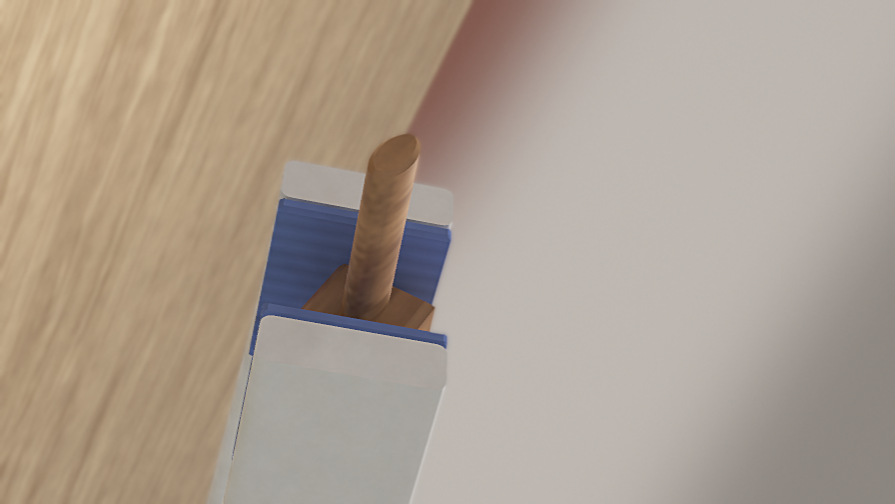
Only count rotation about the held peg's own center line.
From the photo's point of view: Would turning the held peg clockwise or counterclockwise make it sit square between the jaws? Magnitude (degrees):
counterclockwise, 25°
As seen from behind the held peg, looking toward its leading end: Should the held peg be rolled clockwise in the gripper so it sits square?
yes
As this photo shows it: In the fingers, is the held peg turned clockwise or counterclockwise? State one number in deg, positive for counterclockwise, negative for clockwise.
-25
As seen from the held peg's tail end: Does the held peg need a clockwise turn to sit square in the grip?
yes
